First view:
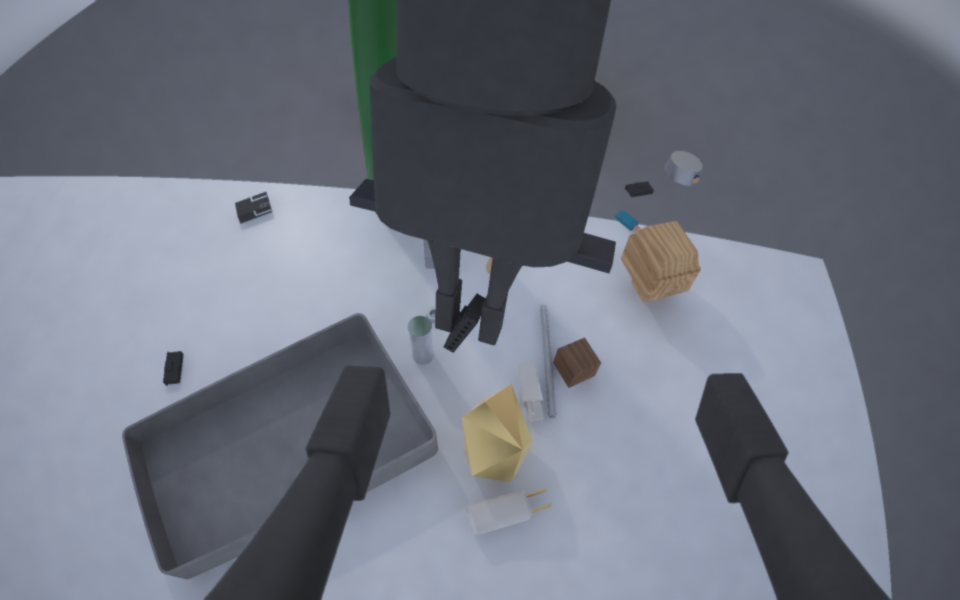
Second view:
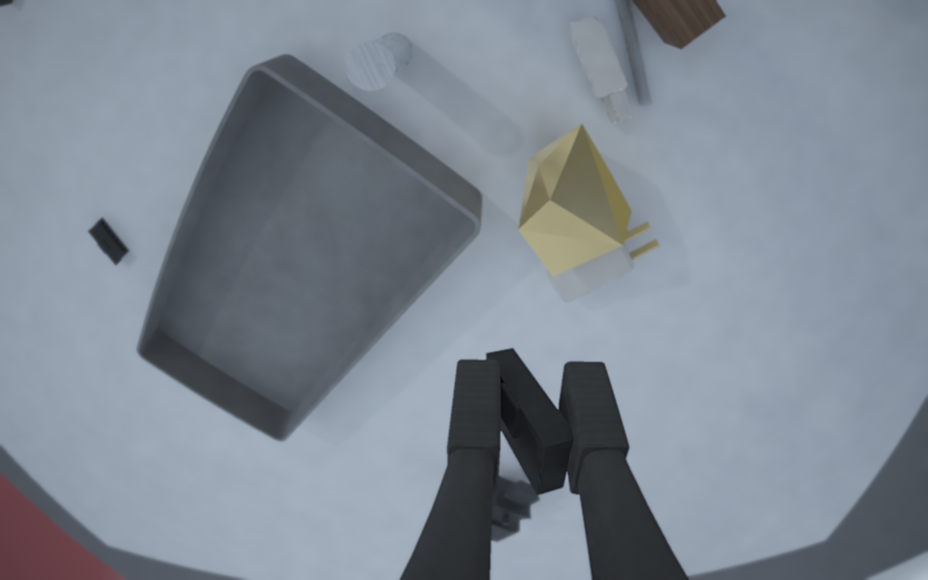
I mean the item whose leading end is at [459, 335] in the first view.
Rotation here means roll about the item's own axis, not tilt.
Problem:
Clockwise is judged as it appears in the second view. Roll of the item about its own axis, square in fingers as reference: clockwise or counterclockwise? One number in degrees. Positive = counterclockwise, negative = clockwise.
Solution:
21
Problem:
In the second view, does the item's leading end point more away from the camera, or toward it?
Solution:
Away
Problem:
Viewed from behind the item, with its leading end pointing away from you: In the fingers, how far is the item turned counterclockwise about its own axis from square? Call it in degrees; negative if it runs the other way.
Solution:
21
